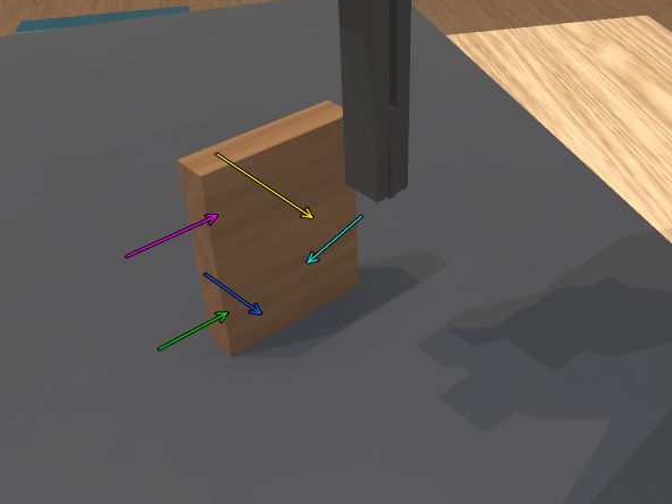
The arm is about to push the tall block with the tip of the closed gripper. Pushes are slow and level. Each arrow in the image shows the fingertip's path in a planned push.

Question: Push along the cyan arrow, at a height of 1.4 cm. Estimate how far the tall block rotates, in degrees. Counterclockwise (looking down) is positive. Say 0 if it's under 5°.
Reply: 0
